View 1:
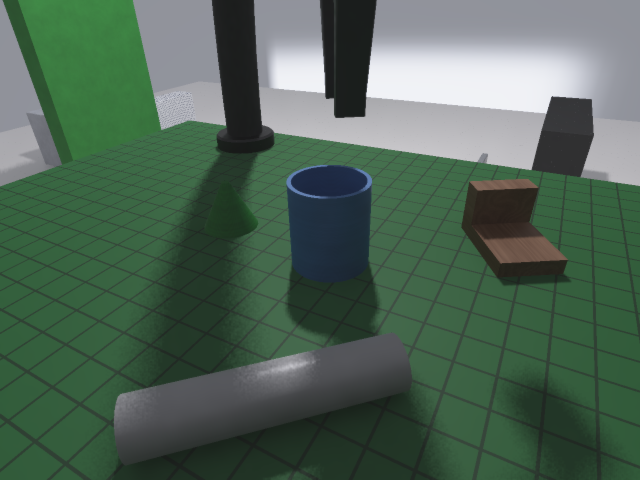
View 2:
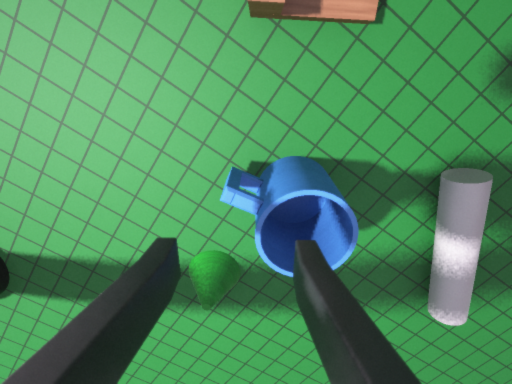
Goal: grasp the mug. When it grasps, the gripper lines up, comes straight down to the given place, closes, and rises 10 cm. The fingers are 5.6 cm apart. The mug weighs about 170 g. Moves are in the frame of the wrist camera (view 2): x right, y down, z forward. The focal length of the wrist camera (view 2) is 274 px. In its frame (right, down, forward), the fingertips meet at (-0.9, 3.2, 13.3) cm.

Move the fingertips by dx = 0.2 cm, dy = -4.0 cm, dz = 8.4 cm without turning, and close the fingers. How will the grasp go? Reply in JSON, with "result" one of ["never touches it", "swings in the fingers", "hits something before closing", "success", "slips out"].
{"result": "hits something before closing"}

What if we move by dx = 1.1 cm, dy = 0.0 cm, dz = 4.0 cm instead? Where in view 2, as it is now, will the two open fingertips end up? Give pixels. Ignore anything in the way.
(214, 242) and (303, 244)

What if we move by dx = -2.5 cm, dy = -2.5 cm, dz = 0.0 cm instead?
(127, 205) and (242, 207)

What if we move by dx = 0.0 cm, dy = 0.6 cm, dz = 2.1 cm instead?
(189, 260) and (288, 261)

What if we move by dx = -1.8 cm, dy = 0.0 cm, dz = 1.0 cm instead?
(150, 253) and (256, 254)
